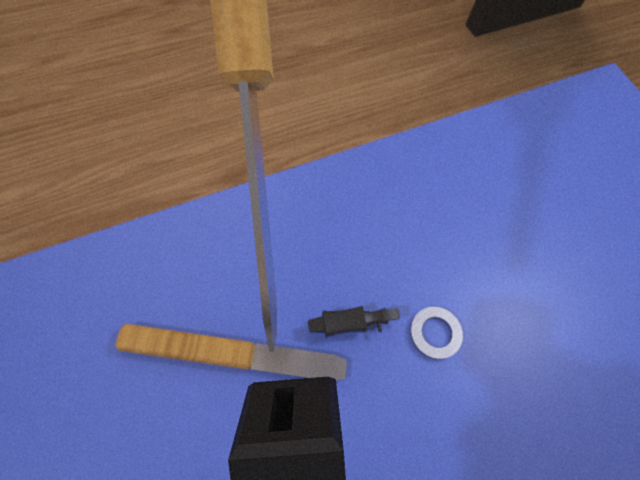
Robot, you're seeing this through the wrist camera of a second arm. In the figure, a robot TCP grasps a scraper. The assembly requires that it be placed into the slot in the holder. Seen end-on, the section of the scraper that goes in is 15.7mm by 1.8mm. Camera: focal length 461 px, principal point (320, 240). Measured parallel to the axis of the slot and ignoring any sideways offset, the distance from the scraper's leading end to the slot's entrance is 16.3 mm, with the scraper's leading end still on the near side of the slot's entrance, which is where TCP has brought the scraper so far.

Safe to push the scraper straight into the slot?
Yes. It's lined up and straight, so slide it straight in.

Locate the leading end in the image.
(273, 342)

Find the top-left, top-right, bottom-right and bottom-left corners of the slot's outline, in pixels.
(274, 388), (294, 386), (291, 430), (268, 432)

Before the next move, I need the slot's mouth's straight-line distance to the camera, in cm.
11.7 cm

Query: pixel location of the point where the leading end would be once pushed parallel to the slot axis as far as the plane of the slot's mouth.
(279, 406)
